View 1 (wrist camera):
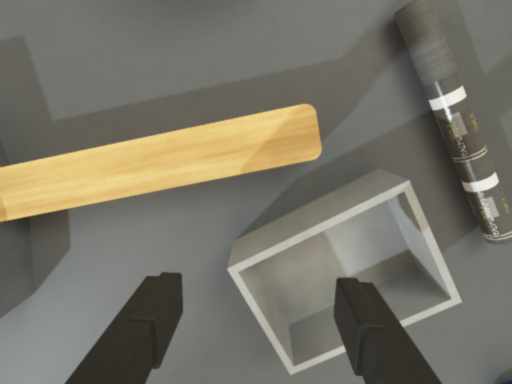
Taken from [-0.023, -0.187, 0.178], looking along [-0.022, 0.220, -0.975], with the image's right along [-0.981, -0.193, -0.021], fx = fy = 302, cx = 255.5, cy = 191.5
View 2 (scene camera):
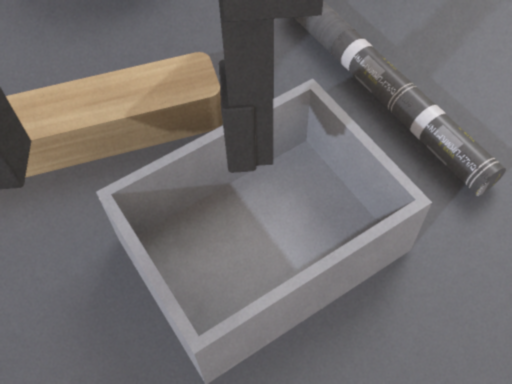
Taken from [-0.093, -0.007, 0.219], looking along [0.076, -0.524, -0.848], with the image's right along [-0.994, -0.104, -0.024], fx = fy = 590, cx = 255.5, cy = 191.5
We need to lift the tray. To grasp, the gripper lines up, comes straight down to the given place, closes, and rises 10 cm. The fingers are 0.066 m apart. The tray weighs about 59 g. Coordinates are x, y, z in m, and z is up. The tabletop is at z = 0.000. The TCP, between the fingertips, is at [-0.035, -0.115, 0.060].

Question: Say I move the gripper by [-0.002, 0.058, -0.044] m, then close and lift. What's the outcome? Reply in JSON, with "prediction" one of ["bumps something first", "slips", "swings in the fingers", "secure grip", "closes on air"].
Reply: {"prediction": "bumps something first"}
